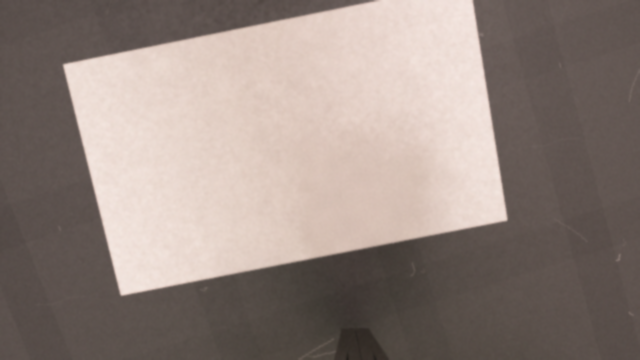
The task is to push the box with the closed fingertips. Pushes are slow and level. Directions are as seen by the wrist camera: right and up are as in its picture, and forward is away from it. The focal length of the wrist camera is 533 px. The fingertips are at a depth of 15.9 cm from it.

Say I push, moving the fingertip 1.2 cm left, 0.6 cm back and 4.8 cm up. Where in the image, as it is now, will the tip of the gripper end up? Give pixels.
(314, 192)

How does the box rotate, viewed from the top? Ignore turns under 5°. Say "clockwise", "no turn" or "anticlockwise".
no turn
